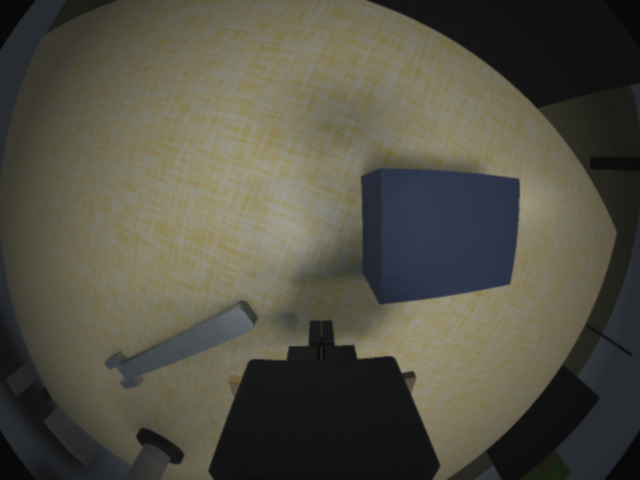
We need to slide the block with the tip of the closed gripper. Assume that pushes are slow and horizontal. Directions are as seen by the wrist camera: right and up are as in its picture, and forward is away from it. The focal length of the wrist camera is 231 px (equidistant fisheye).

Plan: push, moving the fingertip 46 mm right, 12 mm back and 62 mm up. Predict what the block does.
It slides, and turns clockwise by about 20° (seen from above).

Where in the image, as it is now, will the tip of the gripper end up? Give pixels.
(397, 245)
